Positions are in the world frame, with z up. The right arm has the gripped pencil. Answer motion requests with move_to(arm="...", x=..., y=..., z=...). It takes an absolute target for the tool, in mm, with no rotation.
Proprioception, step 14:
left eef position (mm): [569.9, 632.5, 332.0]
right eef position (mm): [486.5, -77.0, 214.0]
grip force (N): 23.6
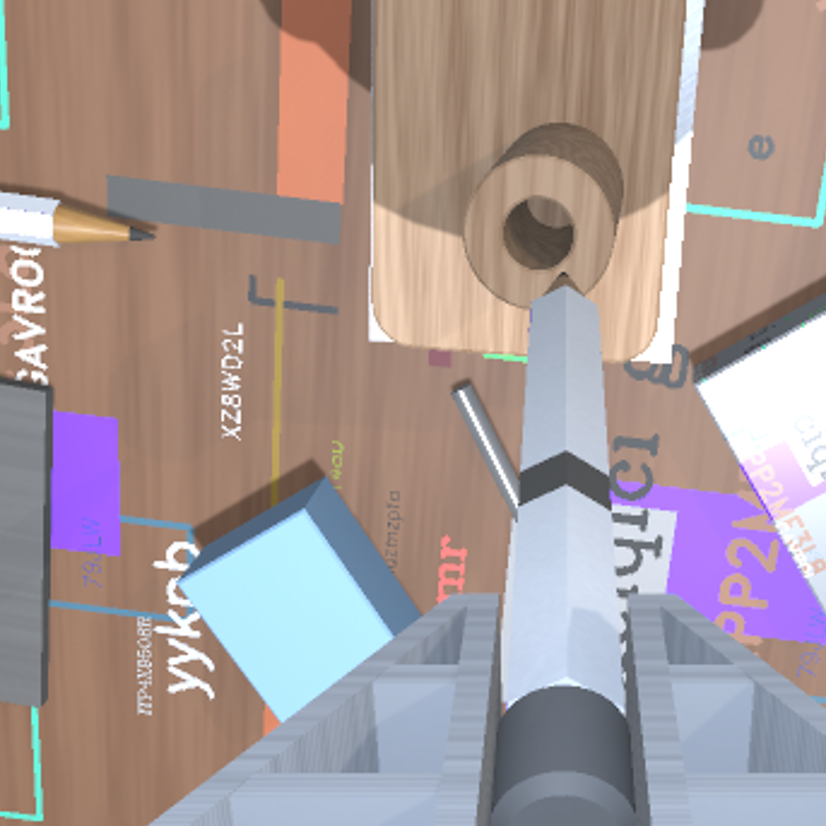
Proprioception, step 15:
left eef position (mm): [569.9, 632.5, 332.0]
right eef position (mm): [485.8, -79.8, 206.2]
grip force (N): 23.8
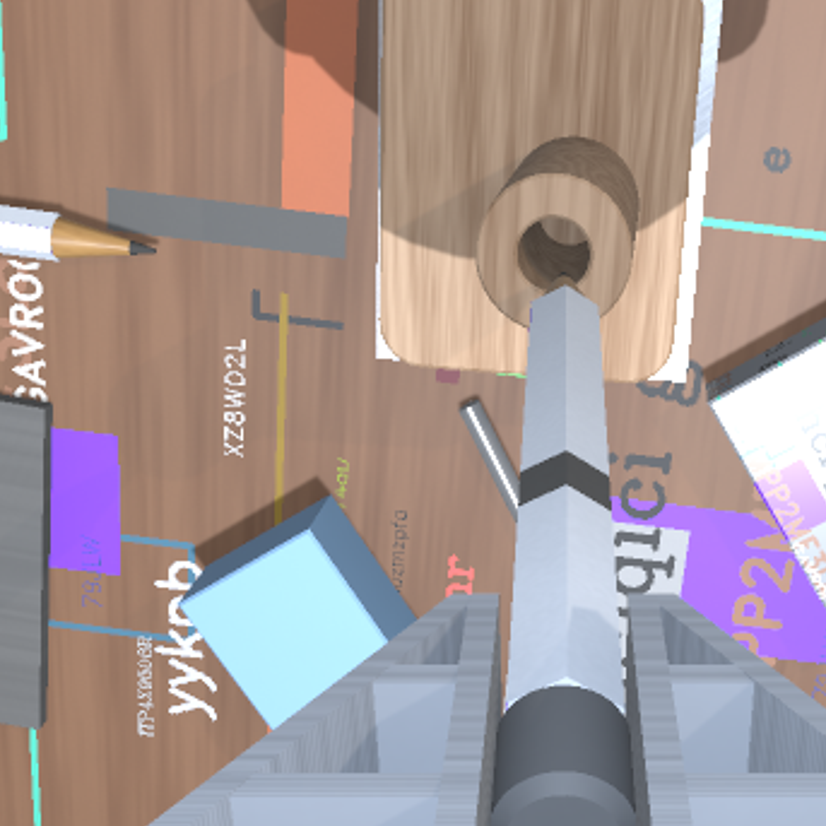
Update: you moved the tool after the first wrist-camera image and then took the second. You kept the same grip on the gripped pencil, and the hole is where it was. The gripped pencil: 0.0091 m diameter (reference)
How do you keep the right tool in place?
move_to(arm="right", x=485.8, y=-79.8, z=206.2)
